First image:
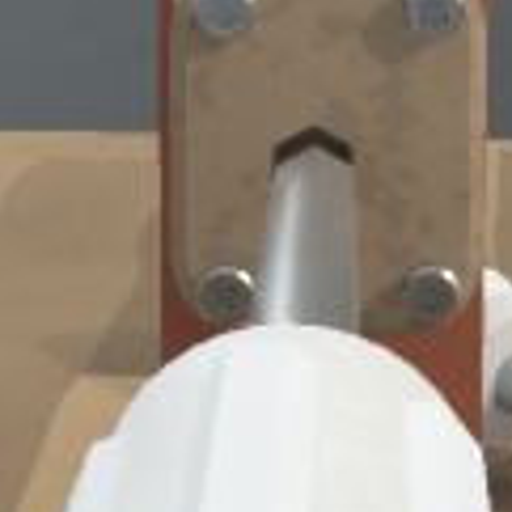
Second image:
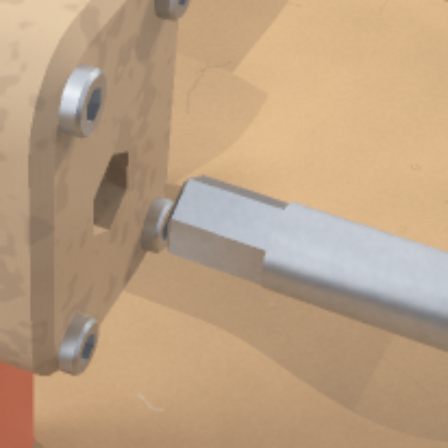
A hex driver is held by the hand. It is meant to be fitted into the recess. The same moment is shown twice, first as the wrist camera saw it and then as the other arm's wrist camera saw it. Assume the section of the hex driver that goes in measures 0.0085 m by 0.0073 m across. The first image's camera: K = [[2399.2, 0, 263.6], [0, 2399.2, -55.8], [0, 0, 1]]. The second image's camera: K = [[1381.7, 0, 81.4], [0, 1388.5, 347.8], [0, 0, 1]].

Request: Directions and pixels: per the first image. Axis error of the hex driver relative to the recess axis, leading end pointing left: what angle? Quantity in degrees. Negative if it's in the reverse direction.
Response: -3
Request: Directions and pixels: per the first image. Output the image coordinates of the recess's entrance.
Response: (312, 169)
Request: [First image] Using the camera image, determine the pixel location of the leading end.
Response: (314, 186)
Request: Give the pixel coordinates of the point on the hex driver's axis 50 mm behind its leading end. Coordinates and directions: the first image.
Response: (301, 363)
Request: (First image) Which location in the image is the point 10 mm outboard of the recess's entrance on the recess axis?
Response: (315, 197)
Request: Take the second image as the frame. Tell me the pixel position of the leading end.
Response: (181, 212)
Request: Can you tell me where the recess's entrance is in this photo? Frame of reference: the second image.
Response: (110, 193)
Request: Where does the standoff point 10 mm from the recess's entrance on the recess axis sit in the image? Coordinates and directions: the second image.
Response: (206, 222)
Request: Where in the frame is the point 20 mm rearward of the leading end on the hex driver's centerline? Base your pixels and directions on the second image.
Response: (381, 279)
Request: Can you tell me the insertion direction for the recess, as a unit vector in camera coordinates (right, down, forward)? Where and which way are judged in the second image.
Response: [-0.91, -0.31, 0.29]
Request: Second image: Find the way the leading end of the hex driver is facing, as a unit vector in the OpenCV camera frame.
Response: [-0.89, -0.34, 0.32]
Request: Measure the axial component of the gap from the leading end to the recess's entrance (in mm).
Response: 7 mm
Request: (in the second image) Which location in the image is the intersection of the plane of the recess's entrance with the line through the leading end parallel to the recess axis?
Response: (110, 190)
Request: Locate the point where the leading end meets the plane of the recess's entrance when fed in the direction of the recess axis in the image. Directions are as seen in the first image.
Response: (312, 166)
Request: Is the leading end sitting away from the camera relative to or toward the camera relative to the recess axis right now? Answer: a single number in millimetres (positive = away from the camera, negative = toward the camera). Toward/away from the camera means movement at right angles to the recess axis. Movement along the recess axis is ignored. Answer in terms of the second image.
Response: 0
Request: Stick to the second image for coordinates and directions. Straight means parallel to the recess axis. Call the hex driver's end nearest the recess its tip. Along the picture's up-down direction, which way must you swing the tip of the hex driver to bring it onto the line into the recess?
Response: Downward
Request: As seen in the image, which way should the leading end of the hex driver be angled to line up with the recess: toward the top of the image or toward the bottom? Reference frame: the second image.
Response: bottom
